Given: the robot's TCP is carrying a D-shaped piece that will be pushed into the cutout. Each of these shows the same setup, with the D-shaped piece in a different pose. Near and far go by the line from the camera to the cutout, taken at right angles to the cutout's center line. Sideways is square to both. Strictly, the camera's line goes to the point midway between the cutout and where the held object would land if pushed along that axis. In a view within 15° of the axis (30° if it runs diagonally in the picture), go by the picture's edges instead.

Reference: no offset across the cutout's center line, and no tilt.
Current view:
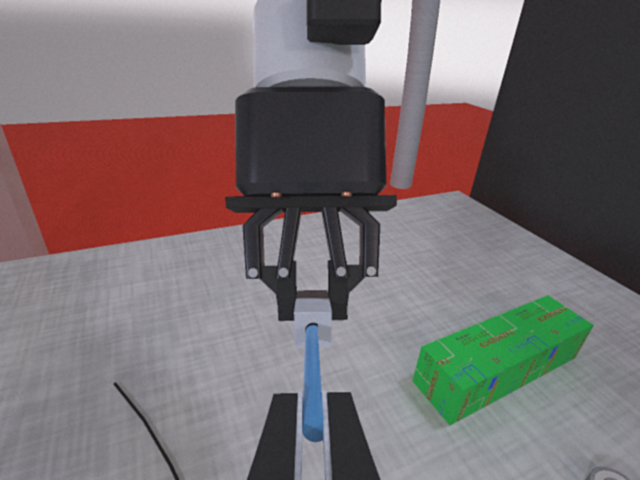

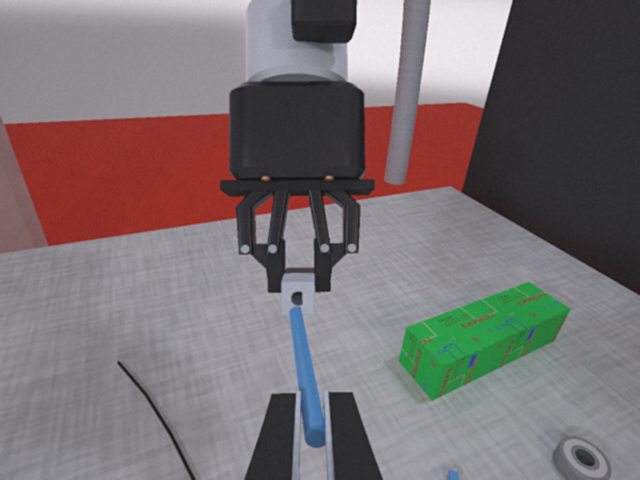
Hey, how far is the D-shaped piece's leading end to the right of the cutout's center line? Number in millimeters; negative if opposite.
0

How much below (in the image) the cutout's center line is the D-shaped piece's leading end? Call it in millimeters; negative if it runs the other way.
0

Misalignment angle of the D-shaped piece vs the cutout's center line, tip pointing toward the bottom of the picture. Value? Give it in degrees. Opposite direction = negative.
-9
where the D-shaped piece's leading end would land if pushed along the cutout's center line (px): (298, 298)
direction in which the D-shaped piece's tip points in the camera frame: [-0.13, -0.24, 0.96]

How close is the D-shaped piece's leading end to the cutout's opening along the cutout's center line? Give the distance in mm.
Hard to tell from nearly end-on: probably 19 to 39 mm. A side view would help.

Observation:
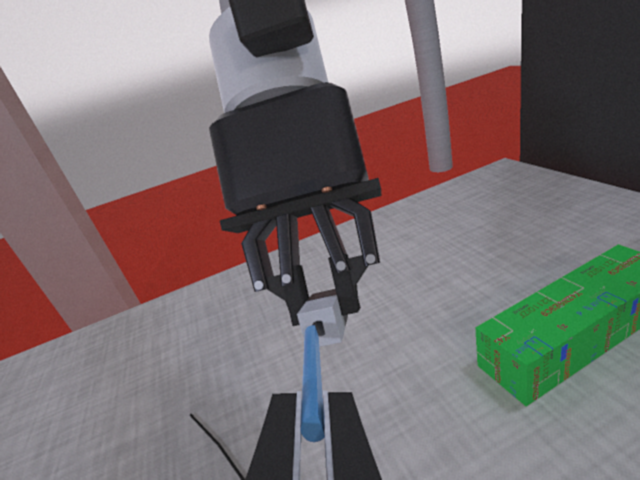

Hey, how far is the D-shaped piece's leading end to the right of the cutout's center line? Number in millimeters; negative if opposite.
-2

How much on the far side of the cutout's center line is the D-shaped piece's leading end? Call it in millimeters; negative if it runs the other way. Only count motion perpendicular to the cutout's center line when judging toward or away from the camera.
2
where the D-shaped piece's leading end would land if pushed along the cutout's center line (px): (314, 329)
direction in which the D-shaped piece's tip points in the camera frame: [-0.02, -0.09, 1.00]
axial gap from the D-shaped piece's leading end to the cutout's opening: 5 mm

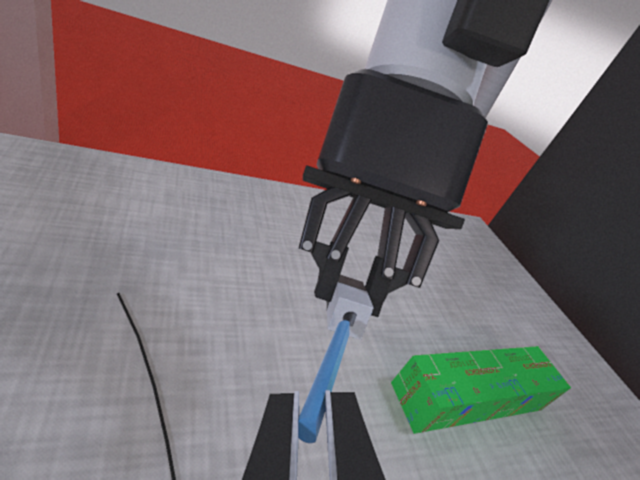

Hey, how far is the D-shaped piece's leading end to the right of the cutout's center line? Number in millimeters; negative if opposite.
-3

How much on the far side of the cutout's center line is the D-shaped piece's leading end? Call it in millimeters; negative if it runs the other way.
-1

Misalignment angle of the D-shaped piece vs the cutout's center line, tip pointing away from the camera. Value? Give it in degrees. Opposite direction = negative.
4
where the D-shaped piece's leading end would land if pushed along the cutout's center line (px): (343, 318)
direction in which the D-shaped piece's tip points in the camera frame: [0.20, -0.13, 0.97]
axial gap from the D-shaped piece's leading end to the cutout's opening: 11 mm

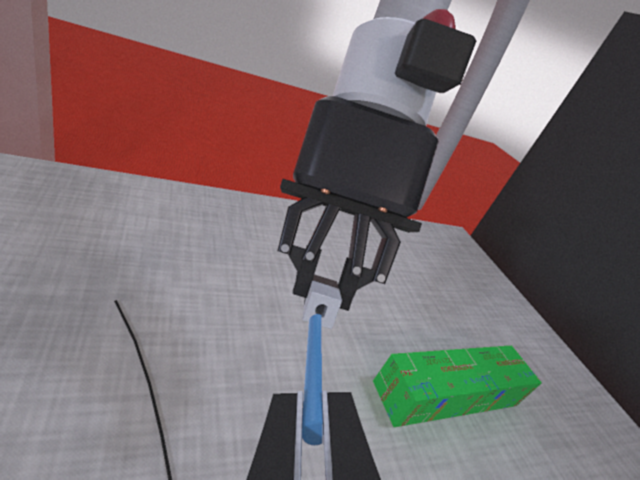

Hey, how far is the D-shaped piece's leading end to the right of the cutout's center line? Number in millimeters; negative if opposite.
-3

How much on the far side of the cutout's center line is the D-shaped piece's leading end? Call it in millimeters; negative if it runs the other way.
-7

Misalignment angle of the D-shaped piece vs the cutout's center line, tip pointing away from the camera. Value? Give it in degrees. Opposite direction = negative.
-3
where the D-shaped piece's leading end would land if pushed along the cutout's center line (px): (316, 298)
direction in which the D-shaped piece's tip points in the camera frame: [0.00, -0.18, 0.98]
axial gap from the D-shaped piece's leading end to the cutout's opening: 36 mm

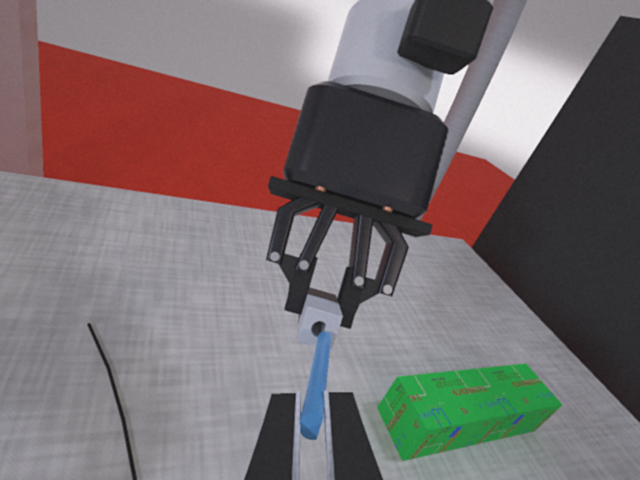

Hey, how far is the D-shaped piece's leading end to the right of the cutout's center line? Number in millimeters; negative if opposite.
2

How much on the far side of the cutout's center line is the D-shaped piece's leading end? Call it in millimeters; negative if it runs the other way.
4

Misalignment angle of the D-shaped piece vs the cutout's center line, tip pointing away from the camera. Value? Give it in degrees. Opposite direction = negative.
3
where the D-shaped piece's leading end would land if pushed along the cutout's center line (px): (325, 336)
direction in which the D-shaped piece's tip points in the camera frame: [0.06, -0.04, 1.00]
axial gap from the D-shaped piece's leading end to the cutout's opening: 3 mm

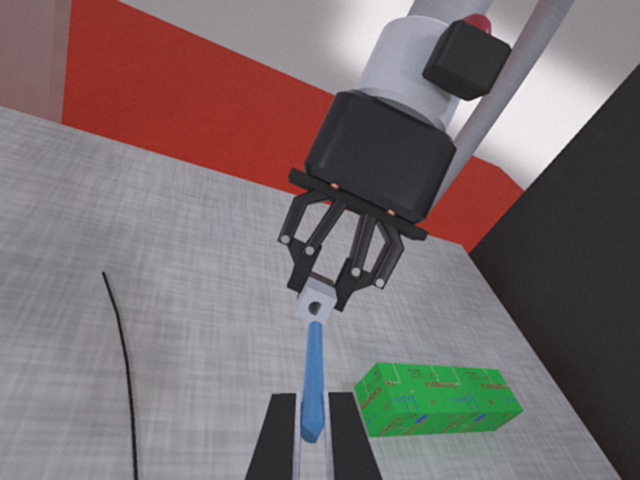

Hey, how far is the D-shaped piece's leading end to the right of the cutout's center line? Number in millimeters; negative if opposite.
0

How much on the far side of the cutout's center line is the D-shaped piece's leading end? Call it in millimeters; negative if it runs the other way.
0

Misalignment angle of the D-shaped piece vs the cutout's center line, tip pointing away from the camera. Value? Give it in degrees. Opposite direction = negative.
0
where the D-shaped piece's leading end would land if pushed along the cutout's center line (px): (315, 308)
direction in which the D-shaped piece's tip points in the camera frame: [0.00, -0.12, 0.99]
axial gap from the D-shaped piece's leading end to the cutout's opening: 29 mm

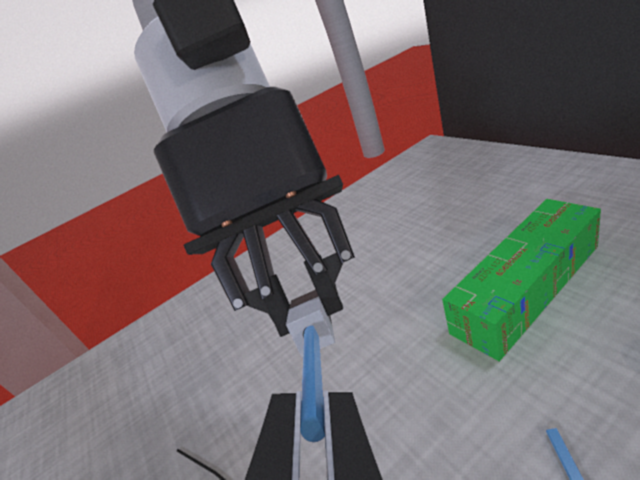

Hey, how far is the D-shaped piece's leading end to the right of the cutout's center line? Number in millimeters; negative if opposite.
1

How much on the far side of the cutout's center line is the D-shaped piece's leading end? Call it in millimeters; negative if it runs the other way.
-2

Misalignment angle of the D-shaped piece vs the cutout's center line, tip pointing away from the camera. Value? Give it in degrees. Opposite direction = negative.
0
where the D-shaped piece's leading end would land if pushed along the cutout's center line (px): (312, 330)
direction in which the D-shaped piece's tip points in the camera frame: [-0.02, -0.09, 1.00]
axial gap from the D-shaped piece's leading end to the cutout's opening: 3 mm
